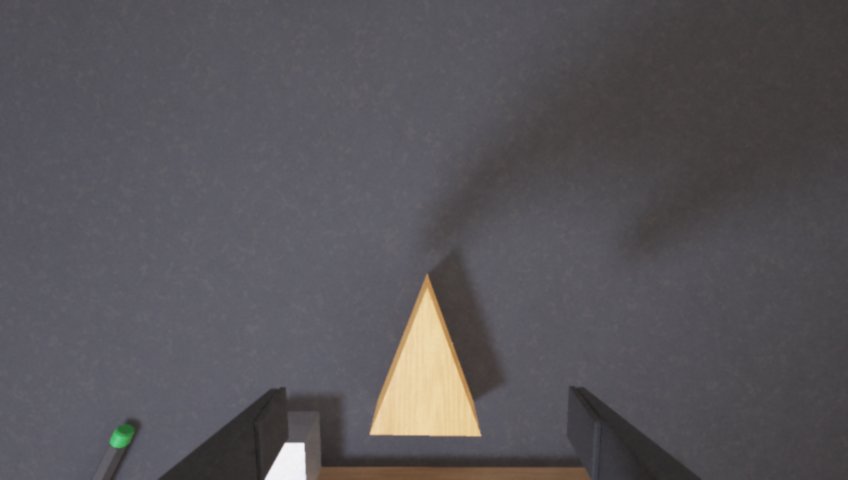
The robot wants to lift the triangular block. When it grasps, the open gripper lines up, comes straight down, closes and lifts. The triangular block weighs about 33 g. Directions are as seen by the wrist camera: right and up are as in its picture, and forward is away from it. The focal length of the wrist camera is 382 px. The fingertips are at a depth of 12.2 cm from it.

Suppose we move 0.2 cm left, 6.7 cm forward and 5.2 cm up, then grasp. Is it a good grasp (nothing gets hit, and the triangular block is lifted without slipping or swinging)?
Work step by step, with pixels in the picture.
Open fingertips: (331, 244) and (511, 243)
Their height above the table: 0.9 cm
Way in: clear.
Between the pads: nothing. They close 0.8 cm to the side of it.
Answer: No

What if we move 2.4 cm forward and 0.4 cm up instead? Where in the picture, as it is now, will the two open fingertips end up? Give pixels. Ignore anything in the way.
(310, 372) and (543, 371)

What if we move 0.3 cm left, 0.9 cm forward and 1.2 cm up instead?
(289, 364) and (549, 362)

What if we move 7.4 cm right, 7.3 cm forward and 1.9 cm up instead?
(484, 310) and (659, 309)

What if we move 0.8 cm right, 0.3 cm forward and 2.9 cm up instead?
(316, 319) and (588, 318)

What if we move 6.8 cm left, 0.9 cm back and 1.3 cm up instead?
(48, 382) and (349, 381)

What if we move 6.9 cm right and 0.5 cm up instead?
(504, 396) and (785, 395)
